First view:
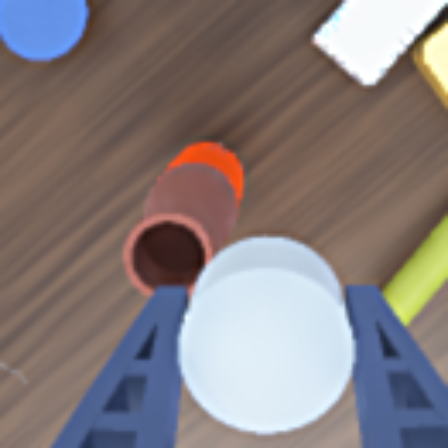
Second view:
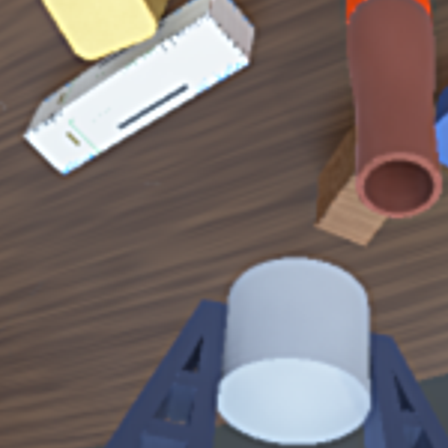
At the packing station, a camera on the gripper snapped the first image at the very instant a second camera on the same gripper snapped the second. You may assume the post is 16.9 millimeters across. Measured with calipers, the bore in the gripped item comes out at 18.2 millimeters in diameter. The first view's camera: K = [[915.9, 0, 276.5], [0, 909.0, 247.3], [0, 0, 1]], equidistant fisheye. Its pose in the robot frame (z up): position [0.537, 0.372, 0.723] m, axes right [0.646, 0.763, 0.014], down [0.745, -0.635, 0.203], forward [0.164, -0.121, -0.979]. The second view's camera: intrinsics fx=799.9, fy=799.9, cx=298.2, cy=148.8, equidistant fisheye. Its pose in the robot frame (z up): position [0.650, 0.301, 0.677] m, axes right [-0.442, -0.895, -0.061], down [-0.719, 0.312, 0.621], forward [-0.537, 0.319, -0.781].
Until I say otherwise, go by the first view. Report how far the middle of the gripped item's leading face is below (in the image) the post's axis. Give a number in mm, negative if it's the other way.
0.3
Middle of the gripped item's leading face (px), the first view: [267, 310]
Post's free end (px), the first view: [168, 257]
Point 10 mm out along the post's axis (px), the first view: [162, 270]
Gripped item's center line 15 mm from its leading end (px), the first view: [266, 342]
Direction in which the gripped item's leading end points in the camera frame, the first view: [0.00, -0.22, 0.98]
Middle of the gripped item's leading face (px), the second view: [298, 305]
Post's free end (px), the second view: [398, 187]
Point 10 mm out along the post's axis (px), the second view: [400, 222]
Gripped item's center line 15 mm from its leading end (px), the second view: [293, 381]
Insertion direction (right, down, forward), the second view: [0.06, -0.62, 0.78]
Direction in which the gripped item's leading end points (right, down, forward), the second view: [0.04, -0.61, 0.79]
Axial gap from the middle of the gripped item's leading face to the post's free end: 34.9 mm
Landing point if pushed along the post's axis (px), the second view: [309, 165]
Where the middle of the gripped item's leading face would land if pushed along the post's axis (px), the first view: [267, 258]
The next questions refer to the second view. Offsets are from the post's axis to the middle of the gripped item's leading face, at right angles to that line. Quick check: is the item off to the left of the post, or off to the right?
It's off to the left.
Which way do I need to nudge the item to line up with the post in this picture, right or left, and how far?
Right, 17.3 mm
